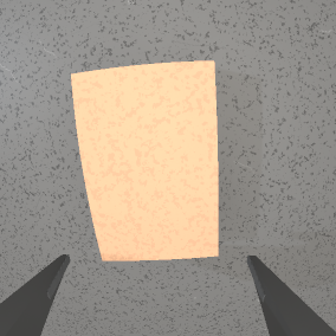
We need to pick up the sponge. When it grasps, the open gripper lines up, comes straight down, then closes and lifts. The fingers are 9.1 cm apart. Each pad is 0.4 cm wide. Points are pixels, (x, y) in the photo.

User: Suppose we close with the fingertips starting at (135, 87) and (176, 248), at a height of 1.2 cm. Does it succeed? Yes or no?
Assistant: No
